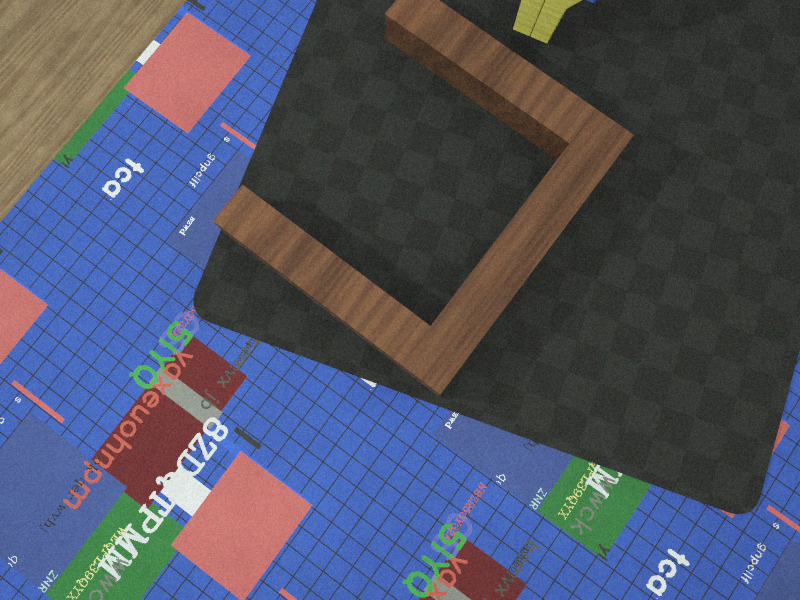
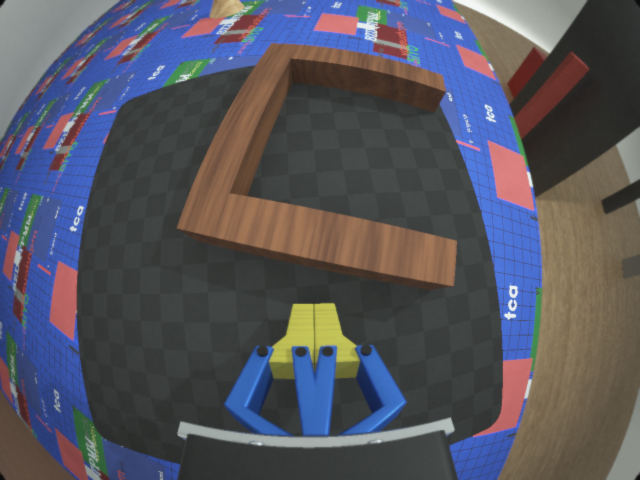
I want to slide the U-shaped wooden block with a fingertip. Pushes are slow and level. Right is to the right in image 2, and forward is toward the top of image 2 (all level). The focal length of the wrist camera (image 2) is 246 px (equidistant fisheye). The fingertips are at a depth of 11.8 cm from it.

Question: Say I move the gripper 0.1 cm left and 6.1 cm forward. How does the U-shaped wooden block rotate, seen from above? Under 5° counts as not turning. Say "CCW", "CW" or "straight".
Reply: straight

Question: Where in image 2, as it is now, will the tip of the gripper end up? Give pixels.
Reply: (313, 199)

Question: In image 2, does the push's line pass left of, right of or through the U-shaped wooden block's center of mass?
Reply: Through it
